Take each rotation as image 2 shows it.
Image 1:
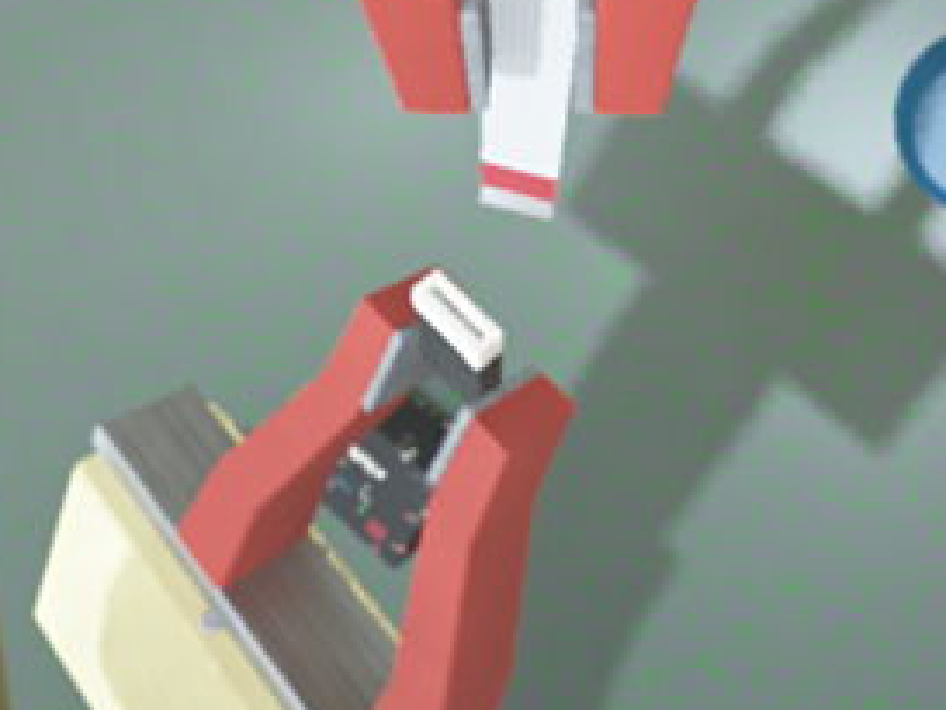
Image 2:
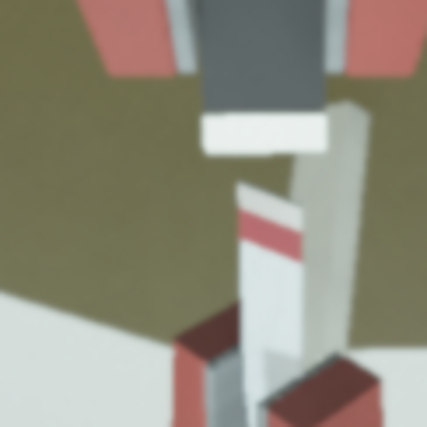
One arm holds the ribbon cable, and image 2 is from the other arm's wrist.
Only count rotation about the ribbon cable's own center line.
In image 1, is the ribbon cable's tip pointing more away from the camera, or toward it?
Away

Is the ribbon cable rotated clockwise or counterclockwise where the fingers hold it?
Counterclockwise

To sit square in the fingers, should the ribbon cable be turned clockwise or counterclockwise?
Clockwise
